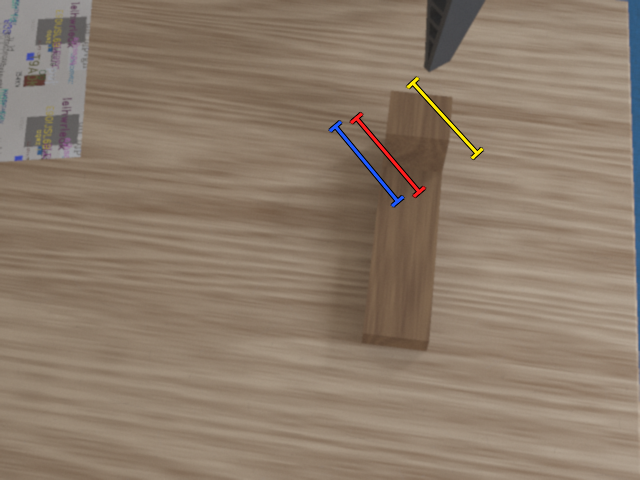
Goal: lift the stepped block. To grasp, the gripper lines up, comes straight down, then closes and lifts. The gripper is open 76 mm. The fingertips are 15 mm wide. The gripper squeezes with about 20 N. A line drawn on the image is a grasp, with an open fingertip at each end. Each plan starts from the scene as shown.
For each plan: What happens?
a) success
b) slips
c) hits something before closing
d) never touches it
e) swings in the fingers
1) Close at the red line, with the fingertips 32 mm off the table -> b
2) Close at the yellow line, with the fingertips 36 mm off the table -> b
